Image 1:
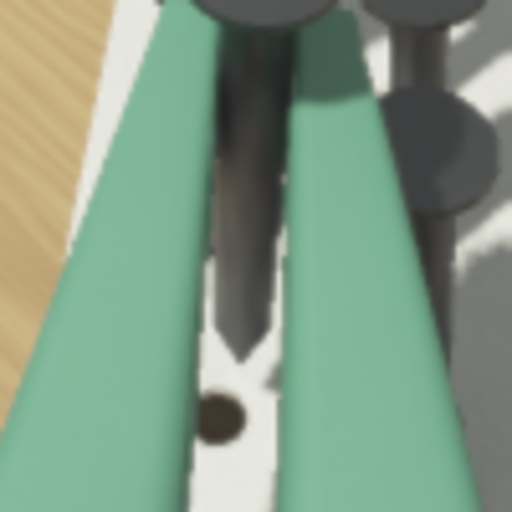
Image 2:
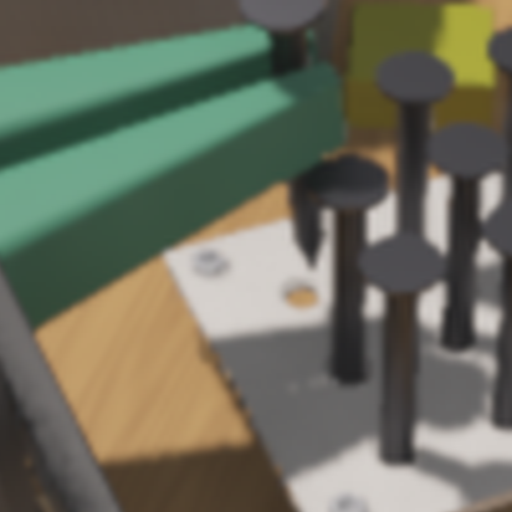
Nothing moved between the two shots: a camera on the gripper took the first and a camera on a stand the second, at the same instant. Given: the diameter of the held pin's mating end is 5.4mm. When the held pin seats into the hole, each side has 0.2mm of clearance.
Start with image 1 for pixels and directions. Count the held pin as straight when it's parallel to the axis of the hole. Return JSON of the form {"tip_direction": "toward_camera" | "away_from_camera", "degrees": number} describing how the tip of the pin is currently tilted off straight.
{"tip_direction": "away_from_camera", "degrees": 7}
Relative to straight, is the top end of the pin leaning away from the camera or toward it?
It leans 7 degrees toward the camera.
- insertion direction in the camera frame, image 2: [-0.05, 0.71, 0.70]
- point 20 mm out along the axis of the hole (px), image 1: (203, 273)
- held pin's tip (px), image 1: (240, 361)
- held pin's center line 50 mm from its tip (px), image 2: (286, 35)
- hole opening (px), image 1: (217, 409)
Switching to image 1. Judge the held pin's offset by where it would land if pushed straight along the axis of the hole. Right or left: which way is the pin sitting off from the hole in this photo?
right
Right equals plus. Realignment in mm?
-2.5 mm
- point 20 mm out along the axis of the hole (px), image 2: (302, 195)
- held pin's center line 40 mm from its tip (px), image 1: (254, 100)
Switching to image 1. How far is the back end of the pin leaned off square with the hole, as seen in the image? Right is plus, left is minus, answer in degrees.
4°
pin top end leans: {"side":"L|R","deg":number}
{"side":"R","deg":4}
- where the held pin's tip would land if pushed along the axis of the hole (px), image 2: (313, 300)
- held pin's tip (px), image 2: (313, 270)
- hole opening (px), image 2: (303, 292)
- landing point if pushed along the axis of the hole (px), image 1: (244, 403)
